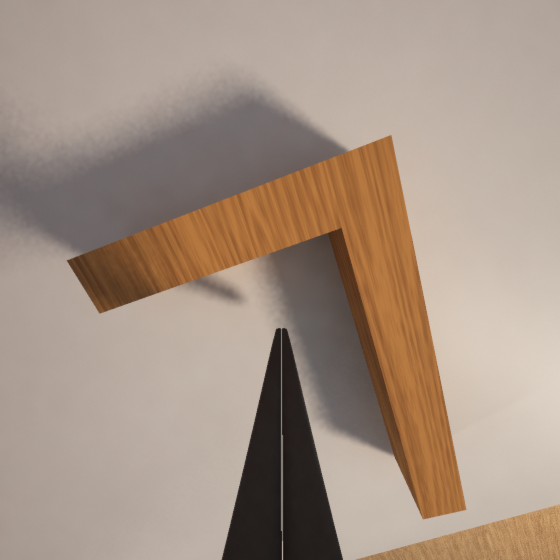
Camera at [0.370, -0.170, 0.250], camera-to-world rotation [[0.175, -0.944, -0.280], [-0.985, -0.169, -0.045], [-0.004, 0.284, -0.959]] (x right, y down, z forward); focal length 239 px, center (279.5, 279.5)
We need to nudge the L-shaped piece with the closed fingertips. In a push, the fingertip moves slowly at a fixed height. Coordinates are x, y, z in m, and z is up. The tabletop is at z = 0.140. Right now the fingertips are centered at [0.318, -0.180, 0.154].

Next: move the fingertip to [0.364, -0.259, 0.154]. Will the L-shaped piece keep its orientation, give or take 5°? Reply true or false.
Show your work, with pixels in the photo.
The push goes from [281, 333] to [492, 264].
In the photo, it goes mostly right.
The center of mass is at [336, 316].
The push's line passes through the center of mass.
Pushing right, through the center of mass, slides it with almost no turn.
Answer: true

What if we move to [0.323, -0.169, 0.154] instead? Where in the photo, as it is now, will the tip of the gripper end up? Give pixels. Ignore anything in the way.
[258, 318]

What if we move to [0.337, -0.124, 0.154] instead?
[156, 270]
